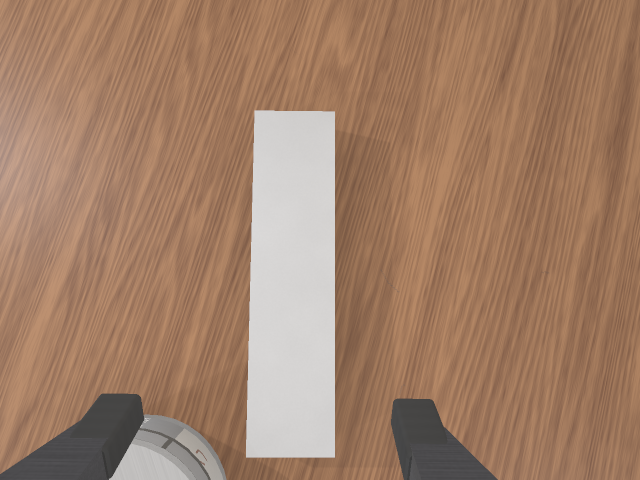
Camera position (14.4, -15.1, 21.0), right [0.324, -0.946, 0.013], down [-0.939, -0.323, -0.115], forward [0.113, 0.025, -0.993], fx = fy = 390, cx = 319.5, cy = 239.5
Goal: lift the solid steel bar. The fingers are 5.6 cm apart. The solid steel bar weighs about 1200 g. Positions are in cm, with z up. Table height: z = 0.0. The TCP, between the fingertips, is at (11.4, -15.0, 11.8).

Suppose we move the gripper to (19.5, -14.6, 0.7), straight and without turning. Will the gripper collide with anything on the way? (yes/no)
yes

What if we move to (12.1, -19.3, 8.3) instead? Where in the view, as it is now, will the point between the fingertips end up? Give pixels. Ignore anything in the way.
(418, 398)

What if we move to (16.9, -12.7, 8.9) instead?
(269, 183)

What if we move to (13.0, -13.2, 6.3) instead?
(255, 304)

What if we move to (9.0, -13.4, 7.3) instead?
(215, 421)
